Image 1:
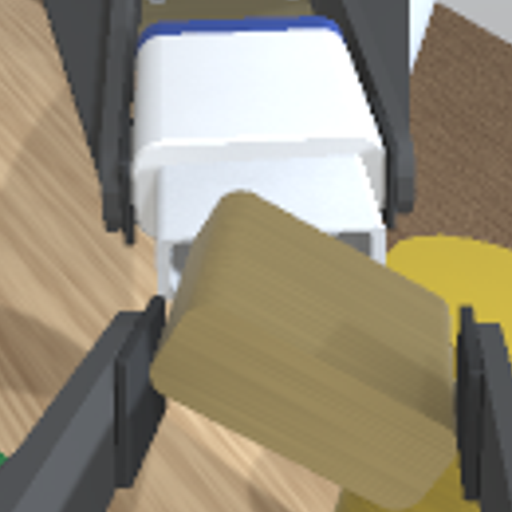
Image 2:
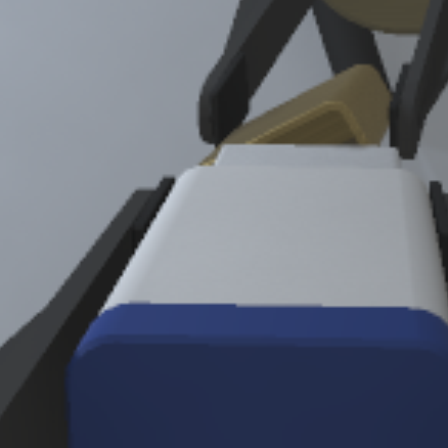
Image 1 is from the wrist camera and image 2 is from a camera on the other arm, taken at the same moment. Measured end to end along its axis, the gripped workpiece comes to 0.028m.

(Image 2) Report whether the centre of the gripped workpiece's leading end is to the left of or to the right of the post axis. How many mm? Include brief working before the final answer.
Leading end at (276, 170), post at (310, 171)
Gap along the axis ≈ 3.4 mm
Pushed straight on, it lands at (274, 176)
Its miss has a component of 33.4 px to the left
Scale that way ≈ 5.66 px/mm
Offset = 33.4 / 5.66 = 5.9 mm
So: 5.9 mm left
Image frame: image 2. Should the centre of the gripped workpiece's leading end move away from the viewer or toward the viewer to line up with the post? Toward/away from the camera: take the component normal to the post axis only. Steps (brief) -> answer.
Image 2: leading end at (276, 170), post at (310, 171)
Image 1: leading end at (321, 281), post at (272, 264)
Let g be the gap along the axis, d the offset away from image 2's camera, and s the offset to the right in image 2
s ≈ -5.9 mm
In image 2 it looks -0.9 mm out along the axis: 0.33 g - 0.94 d - 0.05 s = -0.9
In image 1 it looks 3.4 mm out along the axis: 0.53 g + 0.84 d + 0.08 s = 3.4
Solving: g = 3.4 mm, d = 2.5 mm
So: toward
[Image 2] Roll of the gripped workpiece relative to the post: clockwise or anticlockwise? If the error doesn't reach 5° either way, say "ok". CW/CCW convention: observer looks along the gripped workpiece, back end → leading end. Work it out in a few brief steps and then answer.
Across its leading end, its midline runs from (257, 137) to (295, 203)
Matched to the post, that would run from (276, 133) to (276, 206)
So it's rolled about 31° clockwise
So: clockwise
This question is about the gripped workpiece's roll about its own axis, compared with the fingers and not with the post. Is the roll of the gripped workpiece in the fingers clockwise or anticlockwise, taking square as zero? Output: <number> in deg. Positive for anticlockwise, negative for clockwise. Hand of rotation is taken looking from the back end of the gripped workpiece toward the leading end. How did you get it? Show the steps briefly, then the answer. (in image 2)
Across its leading end, its midline runs from (257, 137) to (295, 203)
Square in the fingers, that would run from (276, 133) to (276, 206)
So it's rolled about 31° clockwise
So: -31
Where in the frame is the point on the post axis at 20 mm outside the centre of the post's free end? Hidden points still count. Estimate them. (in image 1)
(286, 350)
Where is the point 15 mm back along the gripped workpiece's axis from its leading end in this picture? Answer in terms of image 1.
(313, 345)
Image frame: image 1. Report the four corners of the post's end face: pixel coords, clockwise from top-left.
(154, 241), (386, 226), (385, 286), (158, 301)
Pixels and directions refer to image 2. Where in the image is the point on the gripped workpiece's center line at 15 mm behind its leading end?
(297, 144)
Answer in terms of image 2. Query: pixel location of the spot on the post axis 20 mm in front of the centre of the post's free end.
(316, 137)
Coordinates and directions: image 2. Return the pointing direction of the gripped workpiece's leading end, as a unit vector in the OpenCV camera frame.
[-0.18, 0.22, -0.96]
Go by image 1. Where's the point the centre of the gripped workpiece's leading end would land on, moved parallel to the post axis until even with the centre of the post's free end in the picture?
(318, 268)
